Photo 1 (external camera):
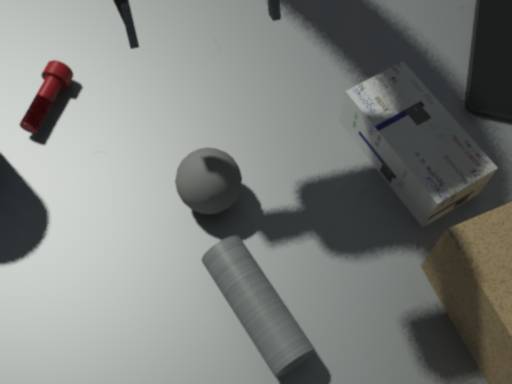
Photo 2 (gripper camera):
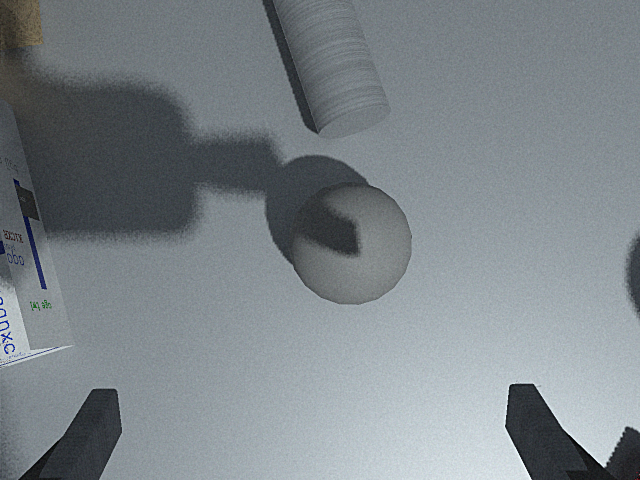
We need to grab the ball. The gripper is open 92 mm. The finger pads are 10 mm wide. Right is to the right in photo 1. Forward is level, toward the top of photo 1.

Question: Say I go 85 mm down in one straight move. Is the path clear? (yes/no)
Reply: yes
